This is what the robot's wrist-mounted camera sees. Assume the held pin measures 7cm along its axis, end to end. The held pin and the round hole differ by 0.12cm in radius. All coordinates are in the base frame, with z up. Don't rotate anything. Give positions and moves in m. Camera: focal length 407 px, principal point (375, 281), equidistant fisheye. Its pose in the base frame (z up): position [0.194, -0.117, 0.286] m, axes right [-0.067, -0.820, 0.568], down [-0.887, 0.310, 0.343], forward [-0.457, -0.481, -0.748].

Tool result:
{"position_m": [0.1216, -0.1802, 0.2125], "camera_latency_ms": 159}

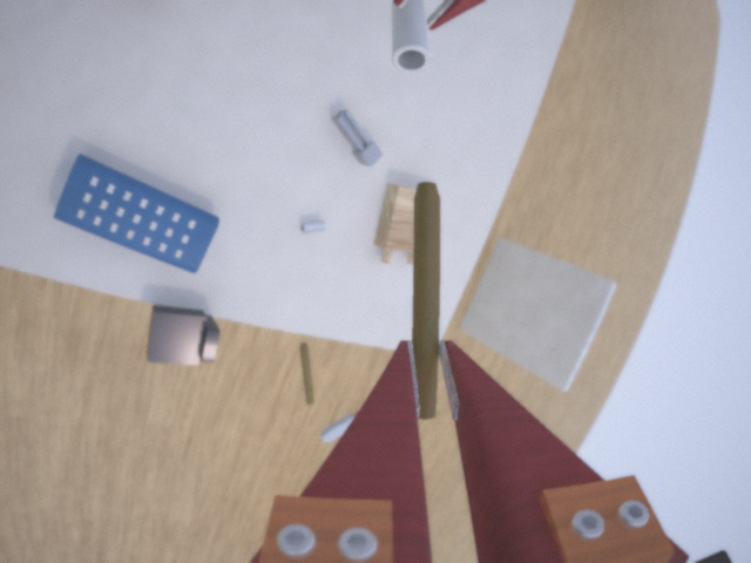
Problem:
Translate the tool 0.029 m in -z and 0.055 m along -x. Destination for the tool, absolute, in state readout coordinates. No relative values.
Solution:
[0.0666, -0.1802, 0.1835]
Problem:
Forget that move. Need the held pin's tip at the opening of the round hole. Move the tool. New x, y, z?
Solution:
[0.1612, -0.2037, 0.1799]
